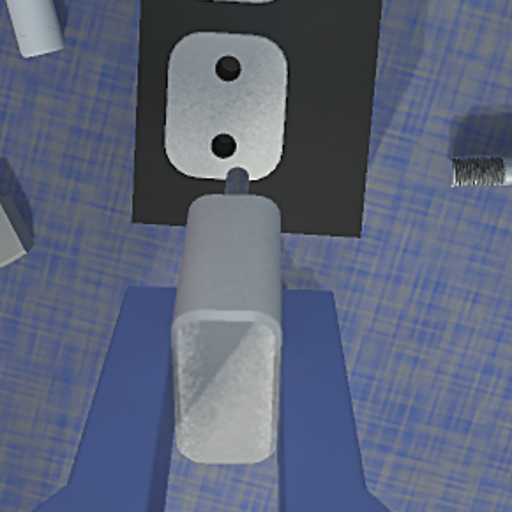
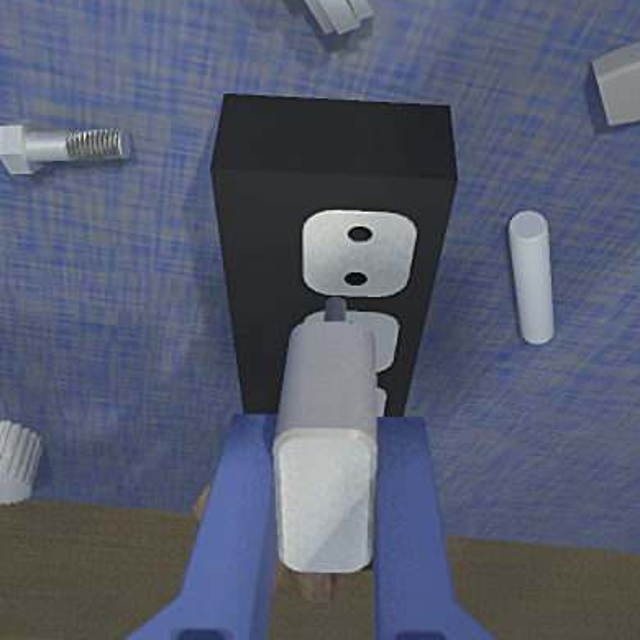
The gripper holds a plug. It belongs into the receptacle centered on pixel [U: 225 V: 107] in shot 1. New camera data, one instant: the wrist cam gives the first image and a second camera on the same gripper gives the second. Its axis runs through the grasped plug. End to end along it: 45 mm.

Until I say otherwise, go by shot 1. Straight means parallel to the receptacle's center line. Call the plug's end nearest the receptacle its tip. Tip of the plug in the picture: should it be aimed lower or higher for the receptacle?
lower

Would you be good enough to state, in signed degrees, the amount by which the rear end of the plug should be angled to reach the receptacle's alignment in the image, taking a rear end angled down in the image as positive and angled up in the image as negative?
-20°

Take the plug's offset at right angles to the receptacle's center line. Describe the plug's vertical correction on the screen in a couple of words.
Move it up

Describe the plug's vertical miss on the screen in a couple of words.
Too far down

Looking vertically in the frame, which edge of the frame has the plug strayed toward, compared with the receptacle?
The bottom edge

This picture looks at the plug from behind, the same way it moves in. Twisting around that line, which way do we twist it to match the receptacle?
Clockwise.

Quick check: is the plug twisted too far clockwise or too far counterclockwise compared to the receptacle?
counterclockwise

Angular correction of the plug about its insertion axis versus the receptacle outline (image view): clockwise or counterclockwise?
clockwise

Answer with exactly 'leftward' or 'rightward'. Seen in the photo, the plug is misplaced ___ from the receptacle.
rightward
